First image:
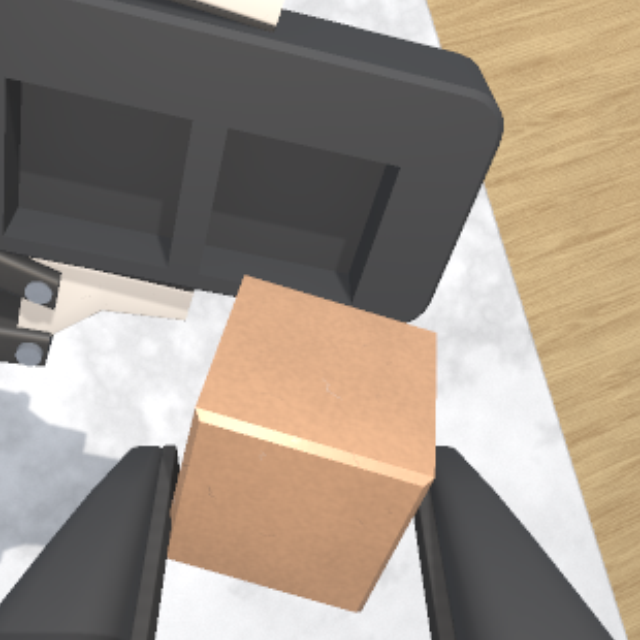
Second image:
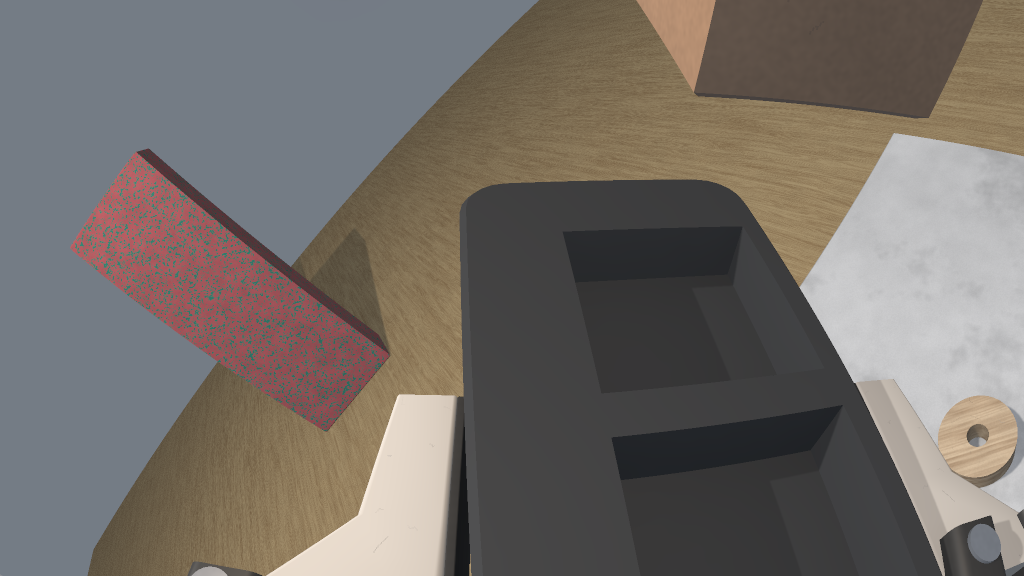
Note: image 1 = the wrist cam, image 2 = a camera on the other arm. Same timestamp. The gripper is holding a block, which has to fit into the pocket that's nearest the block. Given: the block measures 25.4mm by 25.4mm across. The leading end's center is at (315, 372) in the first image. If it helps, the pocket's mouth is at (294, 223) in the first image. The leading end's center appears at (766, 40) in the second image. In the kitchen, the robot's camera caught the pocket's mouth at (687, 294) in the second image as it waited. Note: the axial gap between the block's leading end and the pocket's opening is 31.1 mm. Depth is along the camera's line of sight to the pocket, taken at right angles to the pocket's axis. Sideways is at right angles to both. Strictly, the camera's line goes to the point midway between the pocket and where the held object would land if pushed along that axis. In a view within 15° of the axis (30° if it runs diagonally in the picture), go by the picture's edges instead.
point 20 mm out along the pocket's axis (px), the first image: (295, 295)
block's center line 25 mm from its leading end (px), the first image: (287, 512)
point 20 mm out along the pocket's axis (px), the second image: (724, 151)
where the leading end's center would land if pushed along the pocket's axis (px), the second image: (708, 272)
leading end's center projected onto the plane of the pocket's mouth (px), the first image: (311, 249)
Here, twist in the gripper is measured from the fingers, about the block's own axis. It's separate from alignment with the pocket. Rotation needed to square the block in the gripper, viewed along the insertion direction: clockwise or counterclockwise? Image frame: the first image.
Counterclockwise
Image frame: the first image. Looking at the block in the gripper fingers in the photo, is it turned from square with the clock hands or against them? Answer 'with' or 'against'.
with
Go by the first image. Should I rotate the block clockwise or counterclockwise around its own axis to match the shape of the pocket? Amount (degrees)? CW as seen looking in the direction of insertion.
counterclockwise, 1 degree
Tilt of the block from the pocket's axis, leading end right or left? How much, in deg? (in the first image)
right, 9 degrees
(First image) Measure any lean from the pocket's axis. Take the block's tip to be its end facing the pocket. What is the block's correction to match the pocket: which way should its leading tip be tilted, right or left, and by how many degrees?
Left, 9 degrees
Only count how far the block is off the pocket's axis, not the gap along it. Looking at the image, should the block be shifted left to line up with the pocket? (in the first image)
Yes
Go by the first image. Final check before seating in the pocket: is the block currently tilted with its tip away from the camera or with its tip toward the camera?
It is tilted with its tip 2° away from the camera.
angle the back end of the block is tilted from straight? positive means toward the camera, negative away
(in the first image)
+2°
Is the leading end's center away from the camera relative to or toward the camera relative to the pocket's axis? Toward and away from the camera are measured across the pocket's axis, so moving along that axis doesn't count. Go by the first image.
away
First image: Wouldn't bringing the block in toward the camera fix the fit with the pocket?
Yes
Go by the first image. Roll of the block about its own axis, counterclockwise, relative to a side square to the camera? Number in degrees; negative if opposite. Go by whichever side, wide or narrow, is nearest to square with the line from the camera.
-6
